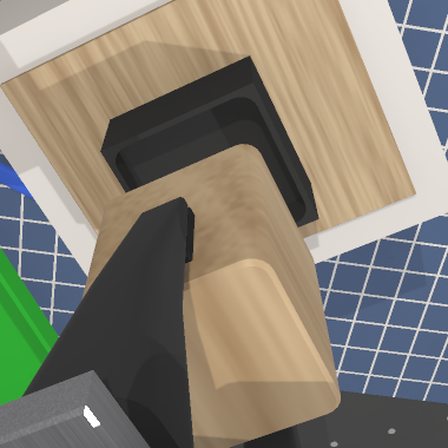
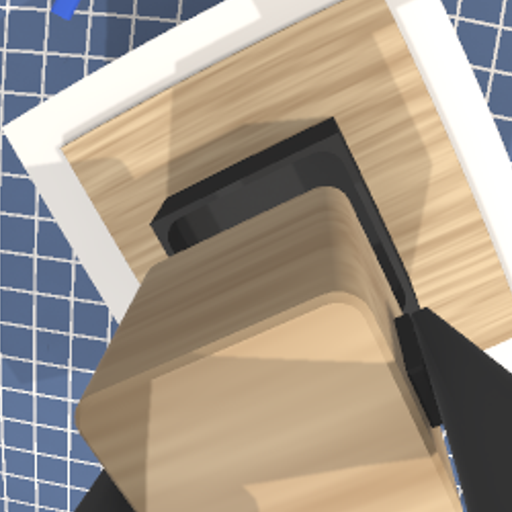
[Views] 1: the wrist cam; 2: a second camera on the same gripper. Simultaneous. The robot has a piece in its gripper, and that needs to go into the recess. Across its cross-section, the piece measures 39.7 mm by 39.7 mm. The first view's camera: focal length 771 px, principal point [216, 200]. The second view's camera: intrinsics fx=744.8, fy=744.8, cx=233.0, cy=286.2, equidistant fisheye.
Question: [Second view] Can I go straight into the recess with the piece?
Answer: Yes. It's lined up and straight, so slide it straight in.
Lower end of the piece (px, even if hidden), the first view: [211, 236]
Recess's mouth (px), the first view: [212, 186]
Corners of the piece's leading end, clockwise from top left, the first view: [103, 204], [250, 141], [314, 267], [177, 320]
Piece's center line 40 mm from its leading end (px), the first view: [210, 346]
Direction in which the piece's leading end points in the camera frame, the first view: [0.00, -0.49, 0.87]
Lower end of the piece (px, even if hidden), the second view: [284, 318]
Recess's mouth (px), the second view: [288, 269]
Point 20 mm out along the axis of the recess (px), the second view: [286, 307]
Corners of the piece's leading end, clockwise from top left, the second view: [144, 273], [335, 183], [419, 361], [240, 434]
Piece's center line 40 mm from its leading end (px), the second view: [276, 443]
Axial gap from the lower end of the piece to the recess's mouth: 25.4 mm
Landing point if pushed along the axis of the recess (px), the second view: [287, 268]
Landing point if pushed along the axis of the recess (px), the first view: [212, 186]
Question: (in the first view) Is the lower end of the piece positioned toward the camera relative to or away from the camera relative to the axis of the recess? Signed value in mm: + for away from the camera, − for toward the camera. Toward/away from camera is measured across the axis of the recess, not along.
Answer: +0.2
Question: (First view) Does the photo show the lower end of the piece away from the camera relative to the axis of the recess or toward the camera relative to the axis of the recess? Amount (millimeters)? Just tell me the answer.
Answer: Away, 0.2 mm
